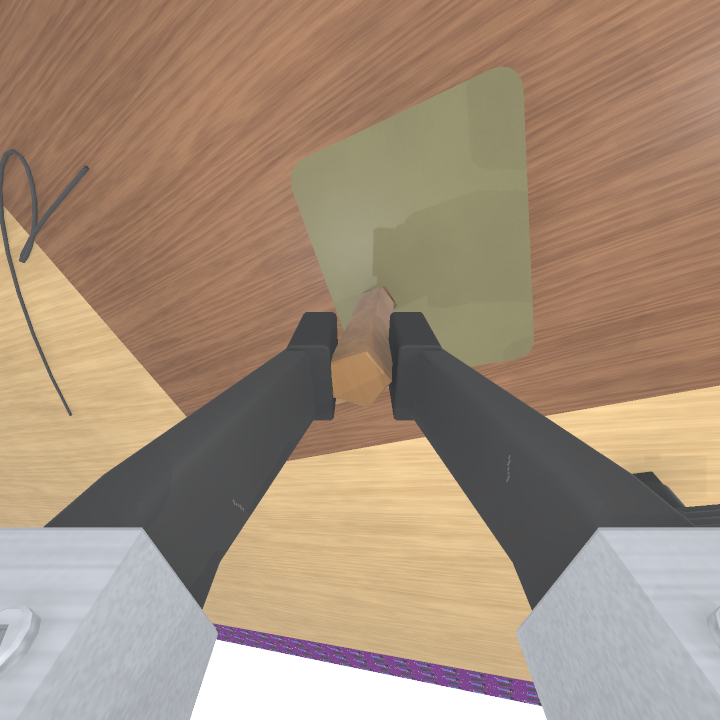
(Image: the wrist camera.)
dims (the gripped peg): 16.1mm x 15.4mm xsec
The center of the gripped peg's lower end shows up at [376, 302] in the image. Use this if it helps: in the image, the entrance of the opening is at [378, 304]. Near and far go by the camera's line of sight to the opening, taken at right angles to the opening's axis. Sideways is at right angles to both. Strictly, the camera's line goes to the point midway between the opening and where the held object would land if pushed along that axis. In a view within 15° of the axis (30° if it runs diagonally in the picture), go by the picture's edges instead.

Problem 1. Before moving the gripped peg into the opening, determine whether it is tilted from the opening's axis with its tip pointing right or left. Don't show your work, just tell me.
Left
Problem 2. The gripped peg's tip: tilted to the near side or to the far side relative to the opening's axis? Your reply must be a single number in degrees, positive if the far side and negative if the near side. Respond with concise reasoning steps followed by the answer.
Tip at [376, 302]
50 mm back along its center line: [367, 338]
If it were straight, that would be at [356, 346]
The difference has a component of 11.1 px to the near side
At about 2.54 px/mm, that's 11.1 / 2.54 = 4.4 mm
Its back end leans asin(4.4 / 50) = 5° that way, so its tip points to the far side
Final answer: 5
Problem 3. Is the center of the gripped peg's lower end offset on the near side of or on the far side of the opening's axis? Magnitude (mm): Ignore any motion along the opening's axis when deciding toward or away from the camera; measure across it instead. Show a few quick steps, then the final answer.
Tip at [376, 302], opening at [378, 304]
Gap along the axis ≈ 2.6 mm
Pushed straight in, it lands at [377, 300]
Its miss has a component of 2.6 px to the near side
Scale that way ≈ 1.87 px/mm
Offset = 2.6 / 1.87 = 1.4 mm
Final answer: Near side, 1.4 mm
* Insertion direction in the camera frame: [0.19, -0.49, 0.85]
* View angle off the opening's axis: 19 deg
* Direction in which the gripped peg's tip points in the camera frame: [0.12, -0.44, 0.89]
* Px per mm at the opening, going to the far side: 1.9
